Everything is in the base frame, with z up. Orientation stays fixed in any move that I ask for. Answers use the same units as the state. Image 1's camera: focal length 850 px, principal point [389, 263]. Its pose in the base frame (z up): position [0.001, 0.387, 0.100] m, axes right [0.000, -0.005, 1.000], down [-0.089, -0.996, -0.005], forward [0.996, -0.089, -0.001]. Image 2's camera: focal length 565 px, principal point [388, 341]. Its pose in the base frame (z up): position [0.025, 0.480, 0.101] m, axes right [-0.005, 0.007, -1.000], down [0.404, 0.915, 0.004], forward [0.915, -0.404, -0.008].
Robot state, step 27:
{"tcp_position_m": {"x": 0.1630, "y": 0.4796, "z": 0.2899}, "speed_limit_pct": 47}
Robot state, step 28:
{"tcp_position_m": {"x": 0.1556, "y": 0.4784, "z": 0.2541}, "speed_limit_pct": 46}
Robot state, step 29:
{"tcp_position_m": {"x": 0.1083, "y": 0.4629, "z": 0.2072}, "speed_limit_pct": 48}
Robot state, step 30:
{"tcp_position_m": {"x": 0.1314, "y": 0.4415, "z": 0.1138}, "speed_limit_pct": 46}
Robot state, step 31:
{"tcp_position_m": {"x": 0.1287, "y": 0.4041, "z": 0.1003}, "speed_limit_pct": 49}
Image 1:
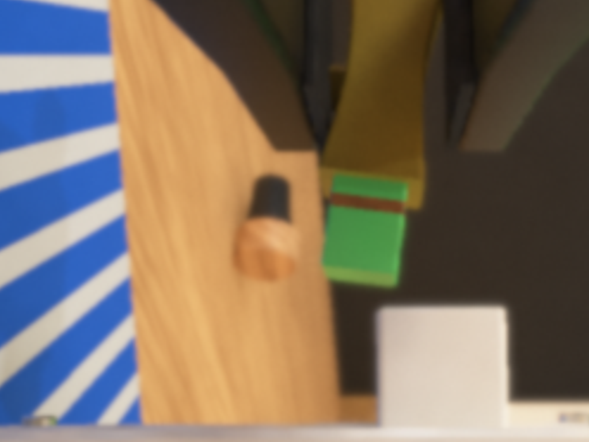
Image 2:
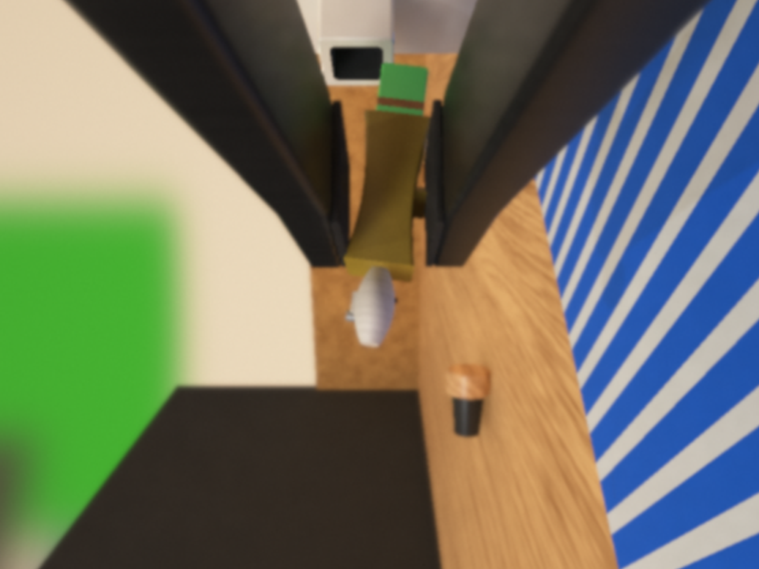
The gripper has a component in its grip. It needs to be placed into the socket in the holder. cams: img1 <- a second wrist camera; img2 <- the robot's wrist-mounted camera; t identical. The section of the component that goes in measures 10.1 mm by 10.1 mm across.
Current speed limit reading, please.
49%
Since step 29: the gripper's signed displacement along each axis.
{"x": 0.0204, "y": -0.0588, "z": -0.1069}
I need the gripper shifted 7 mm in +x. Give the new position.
{"x": 0.1357, "y": 0.4041, "z": 0.1003}
